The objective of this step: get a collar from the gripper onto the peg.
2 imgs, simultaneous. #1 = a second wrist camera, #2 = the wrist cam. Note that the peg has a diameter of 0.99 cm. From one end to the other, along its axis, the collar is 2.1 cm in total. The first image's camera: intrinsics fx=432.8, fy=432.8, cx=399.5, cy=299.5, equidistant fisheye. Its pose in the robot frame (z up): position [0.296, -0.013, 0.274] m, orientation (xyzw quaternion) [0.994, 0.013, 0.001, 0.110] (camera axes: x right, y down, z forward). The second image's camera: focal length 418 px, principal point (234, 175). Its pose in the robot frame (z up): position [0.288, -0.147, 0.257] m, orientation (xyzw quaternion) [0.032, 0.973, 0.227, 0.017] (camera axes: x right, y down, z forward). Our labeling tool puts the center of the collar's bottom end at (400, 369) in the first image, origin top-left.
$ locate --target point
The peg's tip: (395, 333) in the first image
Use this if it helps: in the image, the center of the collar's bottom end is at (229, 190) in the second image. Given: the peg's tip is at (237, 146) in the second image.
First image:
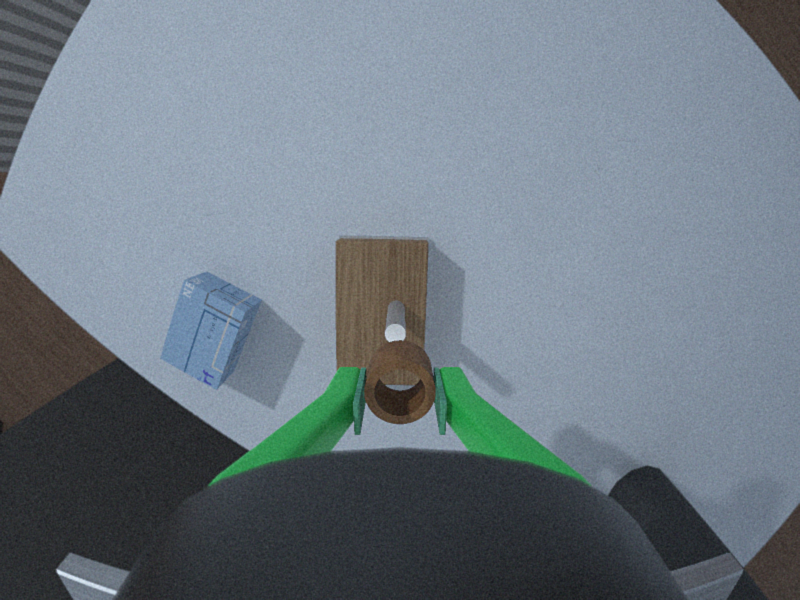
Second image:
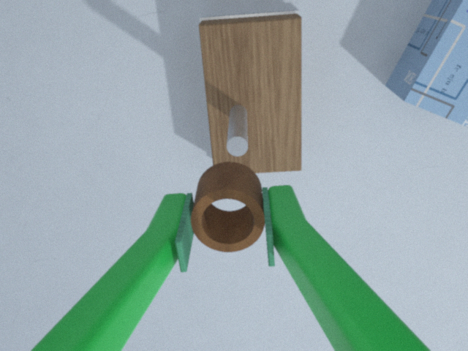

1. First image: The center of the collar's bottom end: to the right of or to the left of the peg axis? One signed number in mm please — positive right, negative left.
+2.3
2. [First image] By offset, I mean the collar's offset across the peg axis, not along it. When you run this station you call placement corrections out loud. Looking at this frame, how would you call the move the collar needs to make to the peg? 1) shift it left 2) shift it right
1
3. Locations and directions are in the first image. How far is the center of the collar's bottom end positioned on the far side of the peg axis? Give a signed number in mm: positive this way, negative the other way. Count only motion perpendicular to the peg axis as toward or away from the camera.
+0.7
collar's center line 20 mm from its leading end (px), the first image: (399, 391)
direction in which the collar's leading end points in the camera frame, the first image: [0.00, -0.22, 0.98]
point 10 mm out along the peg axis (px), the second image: (237, 155)
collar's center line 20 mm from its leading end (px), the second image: (227, 220)
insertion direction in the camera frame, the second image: [0.02, -0.44, 0.90]
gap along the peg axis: 44.1 mm
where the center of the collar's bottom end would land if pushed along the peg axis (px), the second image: (232, 145)
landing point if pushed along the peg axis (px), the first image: (400, 335)
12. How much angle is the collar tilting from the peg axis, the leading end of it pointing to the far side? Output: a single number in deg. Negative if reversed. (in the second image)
0.0
